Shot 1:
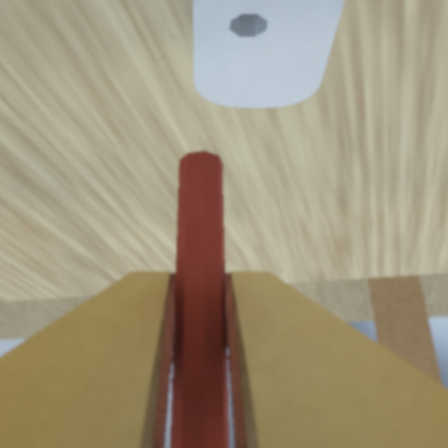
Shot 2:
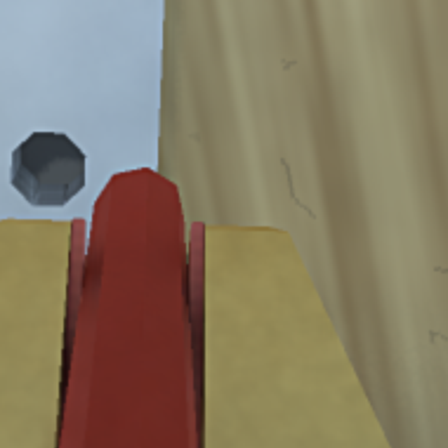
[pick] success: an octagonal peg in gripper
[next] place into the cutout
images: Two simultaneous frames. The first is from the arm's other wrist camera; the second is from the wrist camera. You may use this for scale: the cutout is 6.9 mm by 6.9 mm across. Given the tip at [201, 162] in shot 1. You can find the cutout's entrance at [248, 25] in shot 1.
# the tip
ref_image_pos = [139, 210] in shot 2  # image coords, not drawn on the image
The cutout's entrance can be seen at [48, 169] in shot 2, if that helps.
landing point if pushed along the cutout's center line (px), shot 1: [201, 29]
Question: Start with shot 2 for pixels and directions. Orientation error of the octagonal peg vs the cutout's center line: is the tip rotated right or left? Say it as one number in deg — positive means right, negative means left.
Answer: 0
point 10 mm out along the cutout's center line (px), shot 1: [251, 71]
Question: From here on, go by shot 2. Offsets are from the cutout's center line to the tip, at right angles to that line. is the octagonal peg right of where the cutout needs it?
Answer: yes
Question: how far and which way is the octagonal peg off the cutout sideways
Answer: 9 mm right
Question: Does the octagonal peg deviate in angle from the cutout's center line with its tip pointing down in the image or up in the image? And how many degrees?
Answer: 5° up
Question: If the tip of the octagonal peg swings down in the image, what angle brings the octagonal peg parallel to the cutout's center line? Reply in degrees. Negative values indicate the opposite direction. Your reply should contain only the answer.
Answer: +5
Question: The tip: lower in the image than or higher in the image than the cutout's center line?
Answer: higher
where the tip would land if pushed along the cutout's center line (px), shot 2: [141, 157]
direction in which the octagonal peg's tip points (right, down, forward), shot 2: [0.07, -0.37, 0.93]
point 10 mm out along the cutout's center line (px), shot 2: [40, 188]
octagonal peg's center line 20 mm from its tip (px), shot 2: [135, 294]
